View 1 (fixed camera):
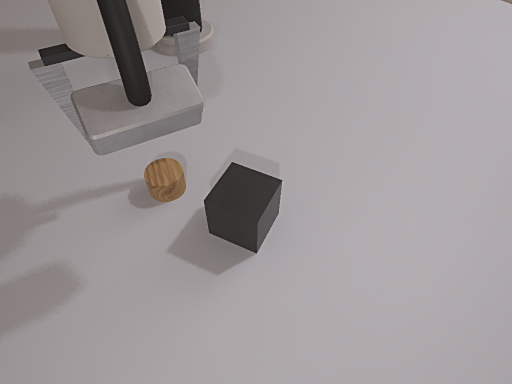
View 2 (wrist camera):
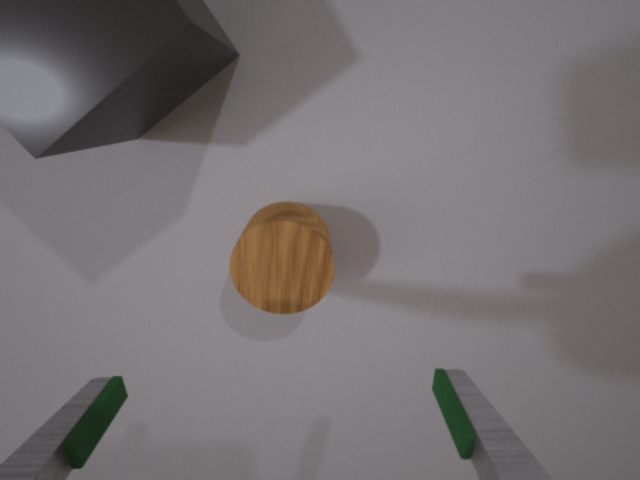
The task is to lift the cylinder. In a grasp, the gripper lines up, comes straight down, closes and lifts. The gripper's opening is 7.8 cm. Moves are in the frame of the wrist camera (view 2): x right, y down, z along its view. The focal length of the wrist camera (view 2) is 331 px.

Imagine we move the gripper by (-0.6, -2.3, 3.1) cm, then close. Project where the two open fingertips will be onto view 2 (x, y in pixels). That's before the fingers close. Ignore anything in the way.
(160, 280) and (384, 276)

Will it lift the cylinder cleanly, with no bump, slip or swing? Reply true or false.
false

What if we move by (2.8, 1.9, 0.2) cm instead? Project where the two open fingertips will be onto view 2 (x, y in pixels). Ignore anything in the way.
(238, 453) and (536, 445)

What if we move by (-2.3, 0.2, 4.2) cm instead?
(131, 342) and (336, 338)

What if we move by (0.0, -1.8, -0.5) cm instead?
(113, 320) and (439, 313)

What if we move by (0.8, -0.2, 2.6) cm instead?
(195, 345) and (428, 340)

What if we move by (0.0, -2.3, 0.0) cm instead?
(126, 293) and (432, 286)

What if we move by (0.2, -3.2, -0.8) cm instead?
(116, 260) and (454, 253)
